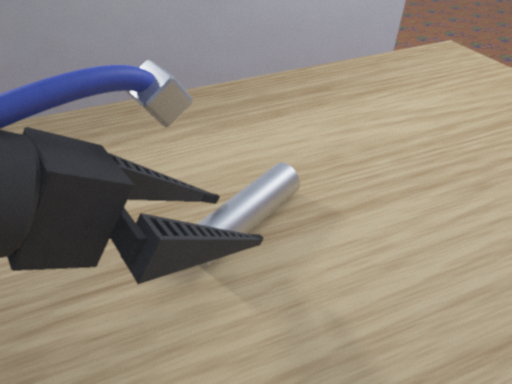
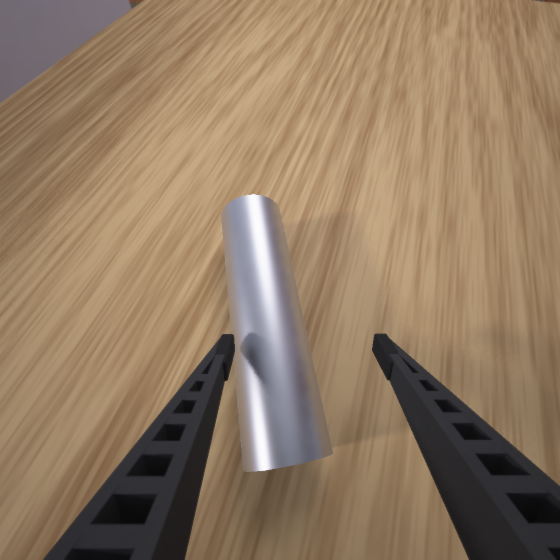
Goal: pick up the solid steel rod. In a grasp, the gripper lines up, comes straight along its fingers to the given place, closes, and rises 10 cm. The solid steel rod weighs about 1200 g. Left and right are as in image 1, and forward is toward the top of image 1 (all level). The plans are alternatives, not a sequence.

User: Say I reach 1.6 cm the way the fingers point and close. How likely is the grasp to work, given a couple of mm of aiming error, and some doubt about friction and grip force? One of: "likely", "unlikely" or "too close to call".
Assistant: unlikely

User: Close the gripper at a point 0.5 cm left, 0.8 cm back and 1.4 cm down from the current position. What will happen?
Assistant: A finger hits the solid steel rod on the way in.

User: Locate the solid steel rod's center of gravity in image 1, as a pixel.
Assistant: [244, 210]
